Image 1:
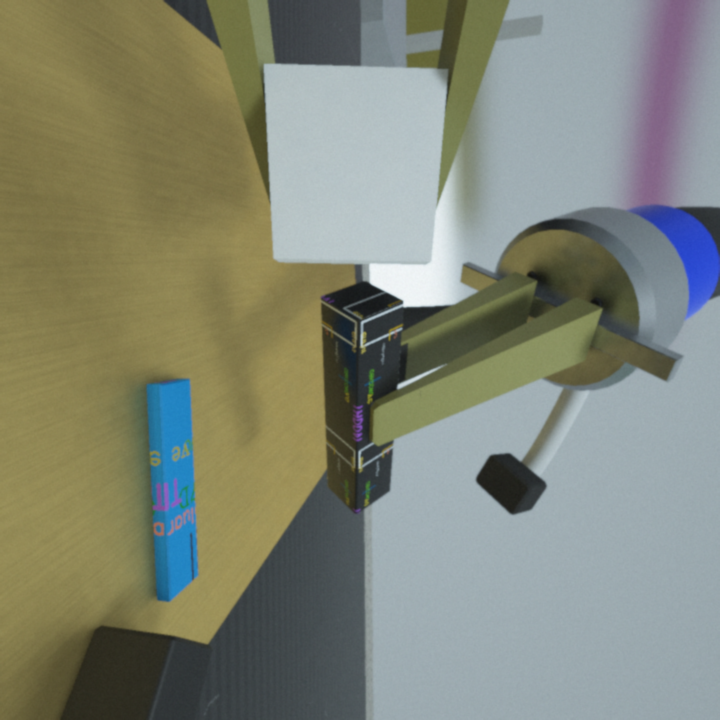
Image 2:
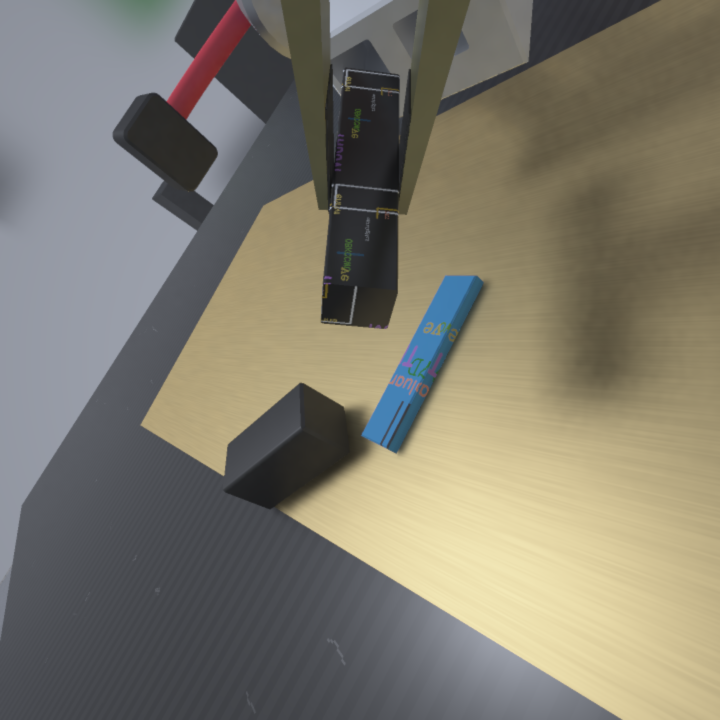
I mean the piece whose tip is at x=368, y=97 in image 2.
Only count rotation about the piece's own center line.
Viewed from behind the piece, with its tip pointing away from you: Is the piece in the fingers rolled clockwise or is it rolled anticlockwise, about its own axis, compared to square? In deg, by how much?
clockwise, 4°

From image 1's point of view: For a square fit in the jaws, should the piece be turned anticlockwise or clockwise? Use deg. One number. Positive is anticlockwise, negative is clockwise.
-4

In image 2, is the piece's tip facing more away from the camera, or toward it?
away
